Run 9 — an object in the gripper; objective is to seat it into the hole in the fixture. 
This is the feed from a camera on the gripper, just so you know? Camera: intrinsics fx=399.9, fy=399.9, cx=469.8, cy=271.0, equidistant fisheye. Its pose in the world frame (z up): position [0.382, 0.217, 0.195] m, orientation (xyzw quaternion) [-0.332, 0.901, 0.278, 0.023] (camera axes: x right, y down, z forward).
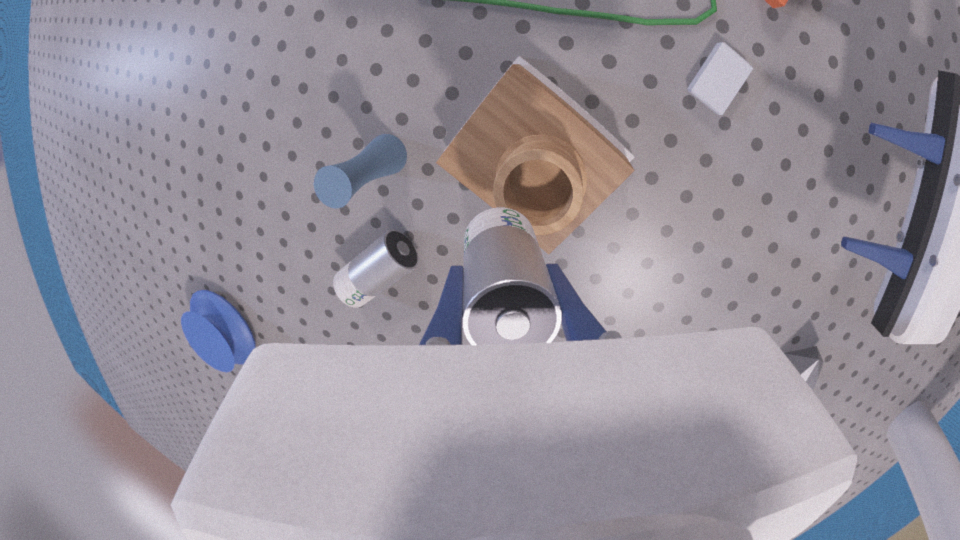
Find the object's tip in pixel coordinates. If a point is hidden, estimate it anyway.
[499, 240]

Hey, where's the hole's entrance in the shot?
[537, 193]

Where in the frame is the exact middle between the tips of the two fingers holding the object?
[504, 269]

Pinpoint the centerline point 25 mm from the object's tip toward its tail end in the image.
[505, 274]

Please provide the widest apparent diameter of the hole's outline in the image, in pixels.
70

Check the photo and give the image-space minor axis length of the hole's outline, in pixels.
66

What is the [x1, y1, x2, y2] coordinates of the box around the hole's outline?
[503, 159, 572, 225]

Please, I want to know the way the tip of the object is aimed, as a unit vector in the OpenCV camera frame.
[-0.01, -0.50, 0.87]

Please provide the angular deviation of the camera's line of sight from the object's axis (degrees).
26

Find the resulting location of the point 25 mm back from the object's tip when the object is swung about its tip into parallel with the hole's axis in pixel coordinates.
[486, 273]

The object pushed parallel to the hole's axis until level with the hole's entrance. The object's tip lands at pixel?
[504, 227]

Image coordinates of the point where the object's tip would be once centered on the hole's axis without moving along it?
[535, 204]

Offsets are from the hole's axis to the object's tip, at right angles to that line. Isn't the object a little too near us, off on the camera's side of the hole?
No

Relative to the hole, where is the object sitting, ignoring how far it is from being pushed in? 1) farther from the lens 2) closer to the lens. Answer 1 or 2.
1

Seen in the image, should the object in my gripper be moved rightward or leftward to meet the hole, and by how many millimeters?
Rightward, 8.3 mm

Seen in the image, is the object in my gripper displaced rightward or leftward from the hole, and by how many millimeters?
Leftward, 8.3 mm

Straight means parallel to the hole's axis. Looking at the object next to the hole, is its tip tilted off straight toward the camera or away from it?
Its tip is tilted off away from the camera.

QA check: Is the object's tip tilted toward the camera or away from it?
The tip is tilted 3° away from the camera.

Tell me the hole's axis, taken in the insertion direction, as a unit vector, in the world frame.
[0.00, 0.00, -1.00]

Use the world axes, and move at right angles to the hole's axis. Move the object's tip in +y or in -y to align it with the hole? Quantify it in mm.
19.3 mm -y
